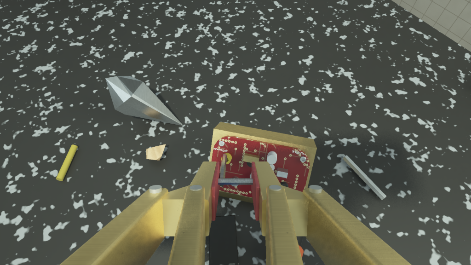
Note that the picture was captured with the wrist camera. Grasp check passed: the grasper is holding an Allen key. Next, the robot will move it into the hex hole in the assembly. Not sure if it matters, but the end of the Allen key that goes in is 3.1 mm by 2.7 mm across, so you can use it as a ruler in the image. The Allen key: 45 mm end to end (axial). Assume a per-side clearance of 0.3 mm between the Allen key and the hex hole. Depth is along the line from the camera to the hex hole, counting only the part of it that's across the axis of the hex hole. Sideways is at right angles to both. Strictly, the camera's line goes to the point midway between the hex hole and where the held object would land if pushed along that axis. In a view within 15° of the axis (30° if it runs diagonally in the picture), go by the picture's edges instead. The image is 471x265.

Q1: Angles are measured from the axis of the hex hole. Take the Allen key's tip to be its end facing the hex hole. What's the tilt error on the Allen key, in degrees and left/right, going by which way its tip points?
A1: 6.8° left
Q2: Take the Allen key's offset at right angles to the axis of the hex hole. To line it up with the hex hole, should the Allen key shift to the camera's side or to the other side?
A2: the other side
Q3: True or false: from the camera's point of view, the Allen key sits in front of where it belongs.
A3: True
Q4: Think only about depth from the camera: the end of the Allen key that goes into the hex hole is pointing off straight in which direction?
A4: Away from the camera
